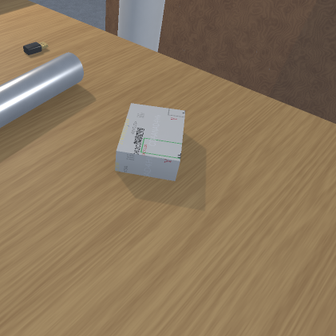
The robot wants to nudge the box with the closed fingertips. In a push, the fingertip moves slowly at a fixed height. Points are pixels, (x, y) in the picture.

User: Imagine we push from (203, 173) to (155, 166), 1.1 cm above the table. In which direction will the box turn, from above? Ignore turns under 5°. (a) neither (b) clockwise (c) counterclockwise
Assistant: b
